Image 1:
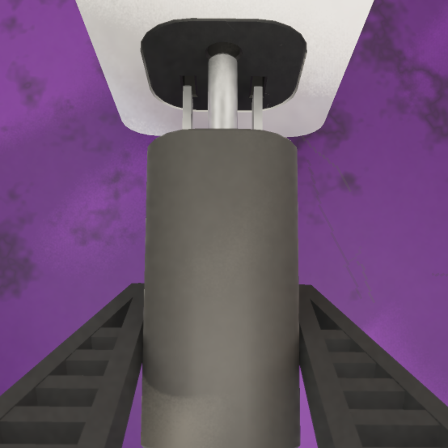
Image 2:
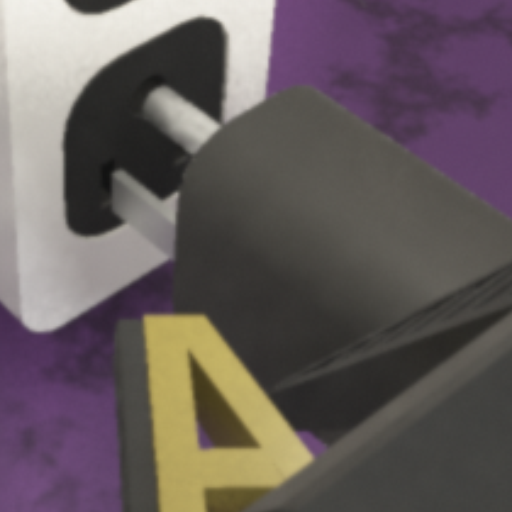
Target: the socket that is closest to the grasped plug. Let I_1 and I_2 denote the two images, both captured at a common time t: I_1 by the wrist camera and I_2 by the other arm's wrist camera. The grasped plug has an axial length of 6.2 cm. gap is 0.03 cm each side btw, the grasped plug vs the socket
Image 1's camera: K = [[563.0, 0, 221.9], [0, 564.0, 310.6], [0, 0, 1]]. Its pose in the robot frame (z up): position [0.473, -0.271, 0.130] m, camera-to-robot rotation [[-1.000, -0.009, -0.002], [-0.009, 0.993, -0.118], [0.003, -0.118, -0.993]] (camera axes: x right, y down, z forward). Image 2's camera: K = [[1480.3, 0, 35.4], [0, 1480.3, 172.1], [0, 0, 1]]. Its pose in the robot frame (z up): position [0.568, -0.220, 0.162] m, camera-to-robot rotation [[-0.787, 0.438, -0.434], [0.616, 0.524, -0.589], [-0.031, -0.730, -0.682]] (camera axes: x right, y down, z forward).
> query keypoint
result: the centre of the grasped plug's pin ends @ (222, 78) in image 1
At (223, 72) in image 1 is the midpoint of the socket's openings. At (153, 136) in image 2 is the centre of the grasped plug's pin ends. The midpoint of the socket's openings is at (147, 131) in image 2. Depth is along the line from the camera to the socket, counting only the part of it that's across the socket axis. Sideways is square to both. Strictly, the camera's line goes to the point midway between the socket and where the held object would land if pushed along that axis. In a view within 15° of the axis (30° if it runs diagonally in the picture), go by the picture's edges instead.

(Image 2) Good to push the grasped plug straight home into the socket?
Yes. It's lined up and straight, so slide it straight in.
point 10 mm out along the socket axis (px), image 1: (223, 126)
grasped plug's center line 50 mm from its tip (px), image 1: (221, 364)
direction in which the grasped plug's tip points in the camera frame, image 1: [0.01, -0.99, 0.12]
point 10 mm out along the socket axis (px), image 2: (201, 172)
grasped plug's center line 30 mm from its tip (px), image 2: (327, 269)
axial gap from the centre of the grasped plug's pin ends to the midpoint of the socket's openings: 1.2 mm
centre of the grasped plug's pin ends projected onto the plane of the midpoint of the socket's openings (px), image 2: (147, 132)
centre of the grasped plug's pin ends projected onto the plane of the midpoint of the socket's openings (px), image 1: (222, 72)
